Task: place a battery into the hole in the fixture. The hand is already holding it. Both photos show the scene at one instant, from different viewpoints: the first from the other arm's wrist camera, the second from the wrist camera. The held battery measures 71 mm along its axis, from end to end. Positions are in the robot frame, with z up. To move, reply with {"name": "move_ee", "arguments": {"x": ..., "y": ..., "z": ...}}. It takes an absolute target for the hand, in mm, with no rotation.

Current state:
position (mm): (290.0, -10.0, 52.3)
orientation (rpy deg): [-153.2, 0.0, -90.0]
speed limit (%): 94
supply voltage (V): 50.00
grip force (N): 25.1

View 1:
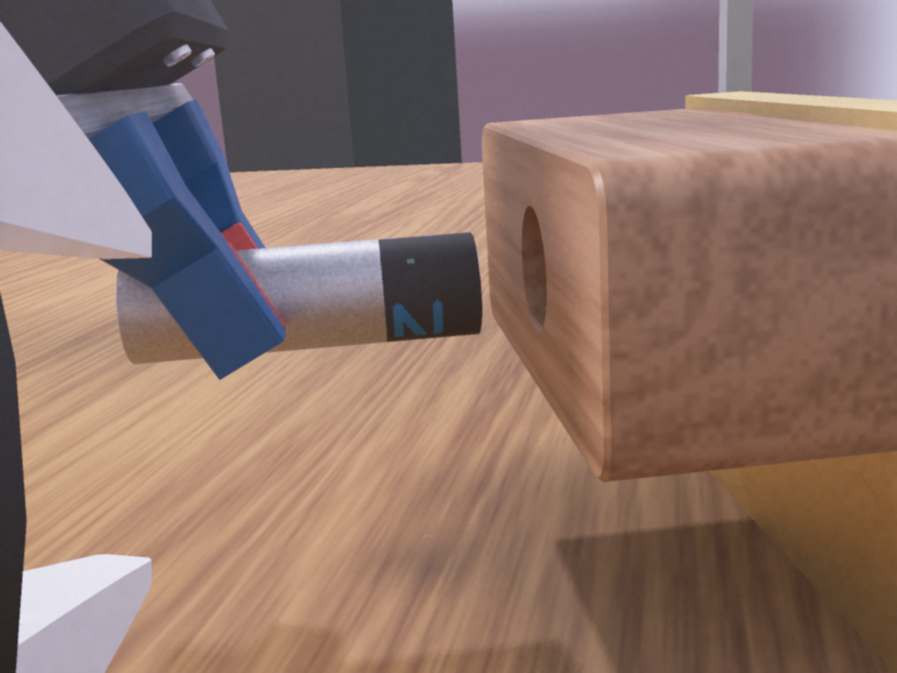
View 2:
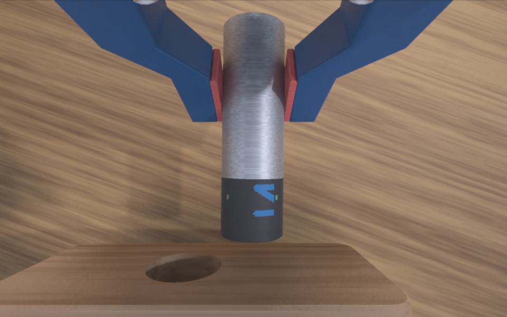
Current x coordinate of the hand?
290.0 mm
